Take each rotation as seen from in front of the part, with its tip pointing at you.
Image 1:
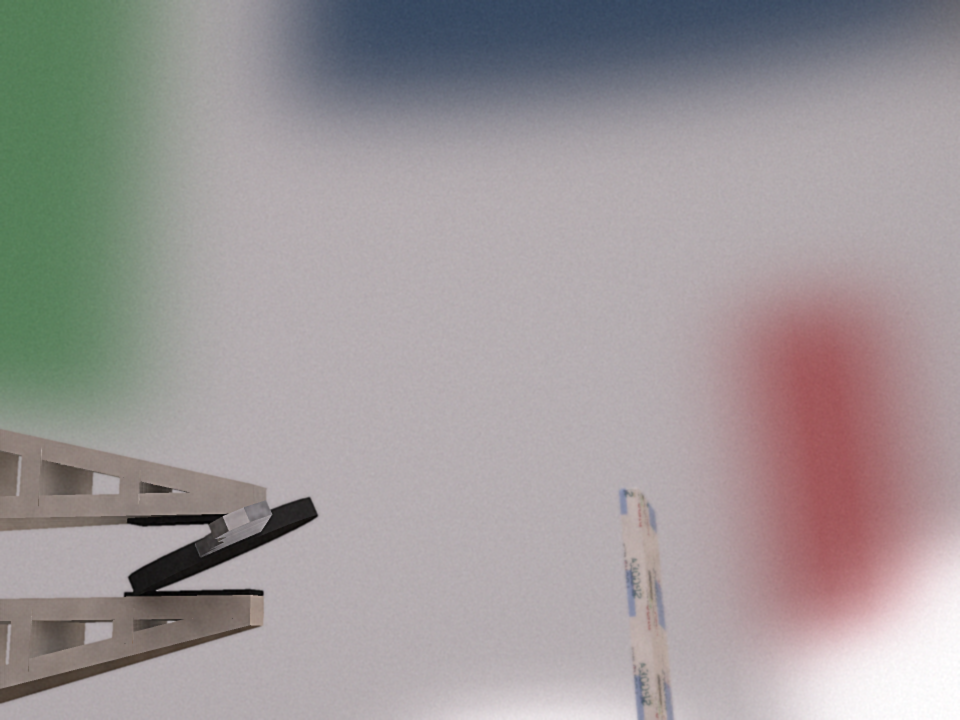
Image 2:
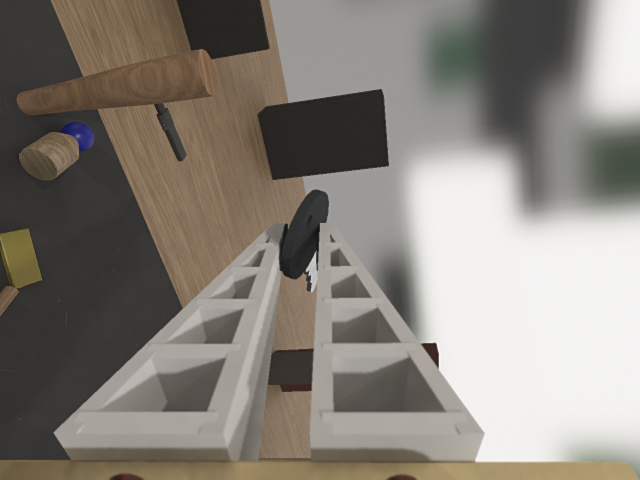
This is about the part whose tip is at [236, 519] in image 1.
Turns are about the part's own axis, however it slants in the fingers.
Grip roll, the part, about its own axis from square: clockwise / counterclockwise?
counterclockwise
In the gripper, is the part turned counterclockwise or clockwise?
counterclockwise
